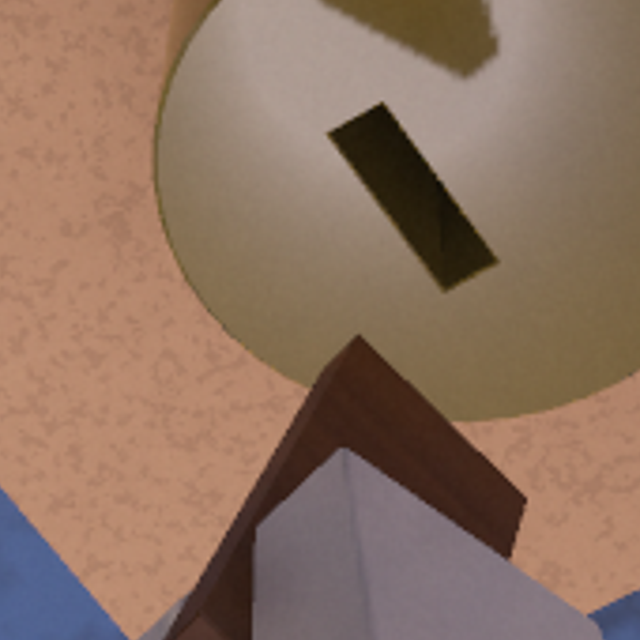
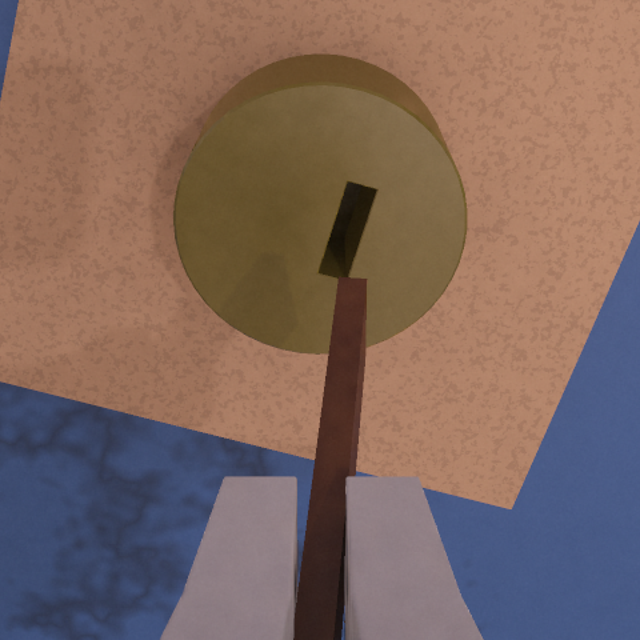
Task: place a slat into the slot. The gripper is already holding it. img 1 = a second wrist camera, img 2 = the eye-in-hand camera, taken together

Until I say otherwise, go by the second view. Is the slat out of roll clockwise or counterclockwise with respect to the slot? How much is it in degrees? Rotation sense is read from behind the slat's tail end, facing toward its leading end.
16.4 deg counterclockwise
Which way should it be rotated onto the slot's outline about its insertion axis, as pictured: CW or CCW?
CW
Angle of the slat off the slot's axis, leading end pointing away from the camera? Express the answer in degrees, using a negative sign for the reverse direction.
-19.0
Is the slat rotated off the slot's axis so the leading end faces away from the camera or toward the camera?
toward
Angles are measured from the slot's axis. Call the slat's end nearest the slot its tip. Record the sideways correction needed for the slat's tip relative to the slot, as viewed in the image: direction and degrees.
Left, 7.2°
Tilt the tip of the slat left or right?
Left
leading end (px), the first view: (424, 432)
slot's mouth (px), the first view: (413, 199)
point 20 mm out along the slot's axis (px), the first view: (420, 340)
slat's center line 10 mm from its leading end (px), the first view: (403, 483)
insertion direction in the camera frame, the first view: [0.00, -0.36, 0.93]
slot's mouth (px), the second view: (347, 232)
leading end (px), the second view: (352, 318)
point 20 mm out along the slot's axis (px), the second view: (350, 283)
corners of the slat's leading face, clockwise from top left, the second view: (338, 275), (367, 277), (365, 358), (339, 356)
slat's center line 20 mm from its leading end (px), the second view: (339, 440)
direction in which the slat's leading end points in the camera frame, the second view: [0.11, -0.61, 0.79]
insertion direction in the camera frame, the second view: [0.01, -0.31, 0.95]
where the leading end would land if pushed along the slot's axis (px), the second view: (347, 232)
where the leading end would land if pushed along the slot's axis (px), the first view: (413, 199)
